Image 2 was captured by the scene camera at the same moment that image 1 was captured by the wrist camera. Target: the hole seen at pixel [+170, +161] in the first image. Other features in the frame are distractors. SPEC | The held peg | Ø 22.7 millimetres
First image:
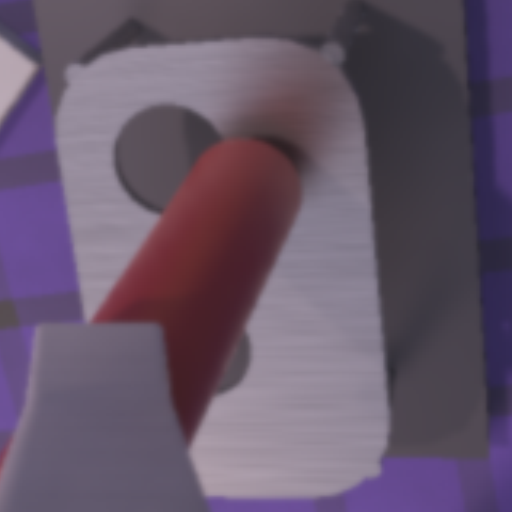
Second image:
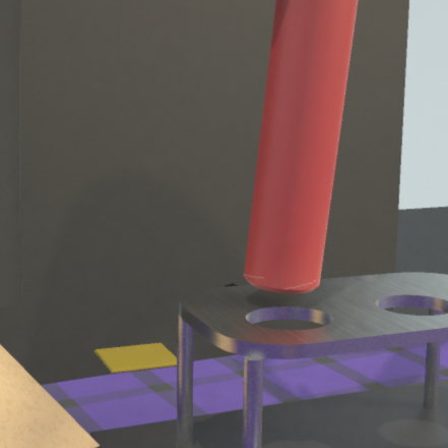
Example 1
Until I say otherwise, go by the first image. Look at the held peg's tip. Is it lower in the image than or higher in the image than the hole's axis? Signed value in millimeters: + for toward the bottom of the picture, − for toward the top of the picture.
2.4
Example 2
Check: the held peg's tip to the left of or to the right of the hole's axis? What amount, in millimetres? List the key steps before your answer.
Tip at [247, 188], hole at [170, 161]
Gap along the axis ≈ 5.5 mm
Pushed straight in, it lands at [252, 179]
Its miss has a component of 82.7 px to the right
Scale that way ≈ 4.81 px/mm
Offset = 82.7 / 4.81 = 17.2 mm
Answer: 17.2 mm right
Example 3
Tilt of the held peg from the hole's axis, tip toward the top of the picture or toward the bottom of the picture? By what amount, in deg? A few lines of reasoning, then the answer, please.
Tip at [247, 188]
50 mm back along its center line: [181, 306]
If it were straight, that would be at [195, 285]
The difference has a component of 23.2 px toward the bottom of the picture
At about 5.48 px/mm, that's 23.2 / 5.48 = 4.2 mm
Its back end leans asin(4.2 / 50) = 5° that way, so its tip points toward the top of the picture
Answer: 5° up
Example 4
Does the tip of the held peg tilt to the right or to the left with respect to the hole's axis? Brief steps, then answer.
Tip at [247, 188]
50 mm back along its center line: [181, 306]
If it were straight, that would be at [195, 285]
The difference has a component of 14.4 px to the left
At about 5.89 px/mm, that's 14.4 / 5.89 = 2.4 mm
Its back end leans asin(2.4 / 50) = 3° that way, so its tip points to the right
Answer: Right
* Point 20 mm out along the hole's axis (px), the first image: [146, 193]
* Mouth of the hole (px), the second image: [289, 317]
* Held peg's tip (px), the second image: [281, 284]
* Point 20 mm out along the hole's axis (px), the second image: [291, 248]
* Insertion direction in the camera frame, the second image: [-0.04, 0.98, 0.20]
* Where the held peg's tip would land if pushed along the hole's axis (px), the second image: [280, 302]
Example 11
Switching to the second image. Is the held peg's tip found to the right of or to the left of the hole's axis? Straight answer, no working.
Left
